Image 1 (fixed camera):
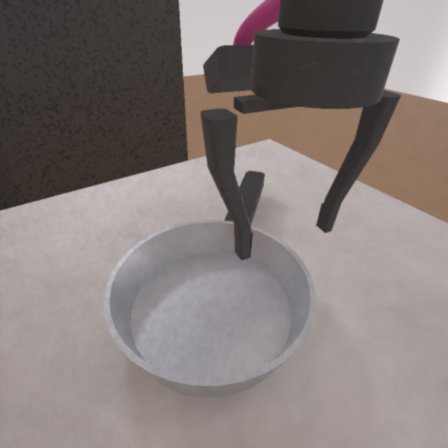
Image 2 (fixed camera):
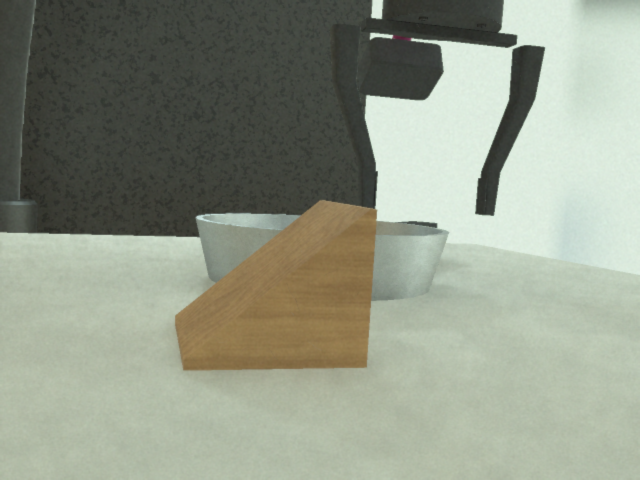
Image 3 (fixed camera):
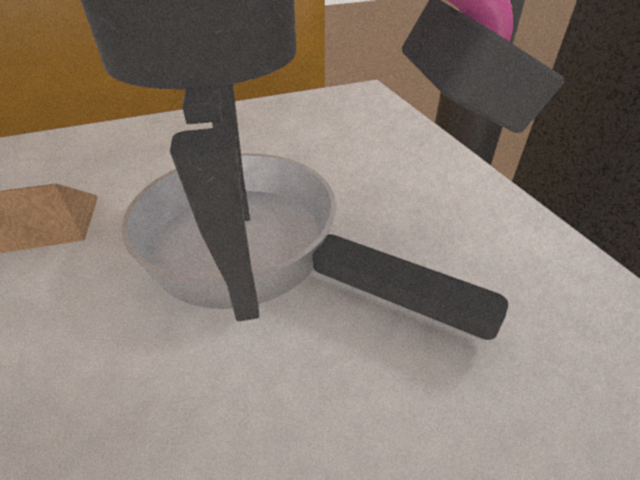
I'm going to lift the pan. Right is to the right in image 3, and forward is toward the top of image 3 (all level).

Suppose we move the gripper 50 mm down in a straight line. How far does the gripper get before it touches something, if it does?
About 37 mm
